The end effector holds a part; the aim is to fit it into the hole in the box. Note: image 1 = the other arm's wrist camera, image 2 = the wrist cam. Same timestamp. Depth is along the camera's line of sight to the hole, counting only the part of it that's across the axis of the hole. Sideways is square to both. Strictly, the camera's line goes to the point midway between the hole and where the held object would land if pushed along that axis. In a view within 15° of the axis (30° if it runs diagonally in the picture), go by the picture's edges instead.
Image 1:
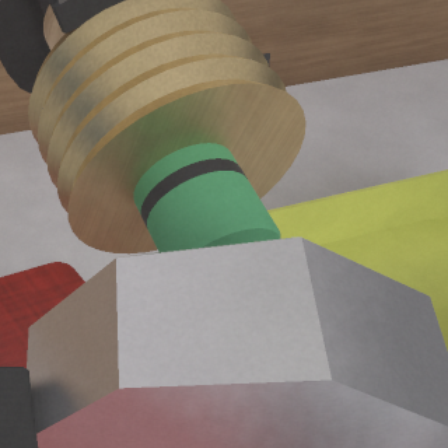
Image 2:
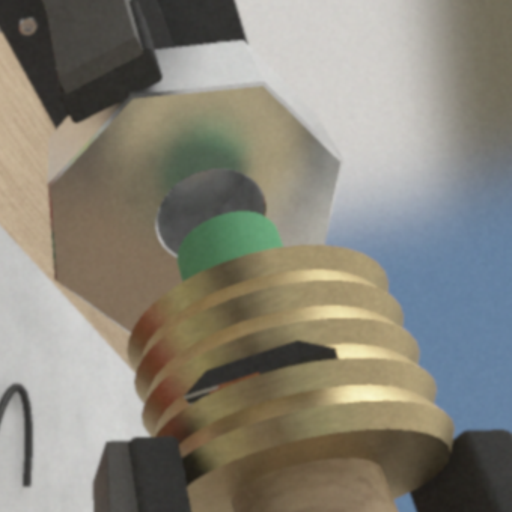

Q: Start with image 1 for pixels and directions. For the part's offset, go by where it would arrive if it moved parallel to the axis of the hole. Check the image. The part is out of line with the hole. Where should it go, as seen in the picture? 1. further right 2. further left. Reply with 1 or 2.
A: 2
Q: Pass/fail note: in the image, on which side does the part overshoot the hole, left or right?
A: Right
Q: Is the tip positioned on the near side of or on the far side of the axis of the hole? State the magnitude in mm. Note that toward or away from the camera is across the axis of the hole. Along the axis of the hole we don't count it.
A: 0.4 mm to the near side
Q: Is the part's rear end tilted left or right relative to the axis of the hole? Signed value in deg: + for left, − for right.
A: 17
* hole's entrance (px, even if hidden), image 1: x=218, y=334
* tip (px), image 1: x=227, y=261
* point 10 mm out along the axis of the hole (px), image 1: x=213, y=284
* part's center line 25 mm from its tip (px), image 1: x=170, y=159
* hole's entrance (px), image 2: x=210, y=218
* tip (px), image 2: x=225, y=244
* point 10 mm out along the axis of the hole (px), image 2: x=217, y=244
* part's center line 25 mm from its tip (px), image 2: x=261, y=356
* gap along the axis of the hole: 14.2 mm
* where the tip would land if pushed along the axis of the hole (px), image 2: x=213, y=206
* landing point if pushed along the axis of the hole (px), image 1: x=236, y=331
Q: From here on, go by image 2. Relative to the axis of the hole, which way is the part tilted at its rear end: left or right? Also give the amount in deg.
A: 1 deg right
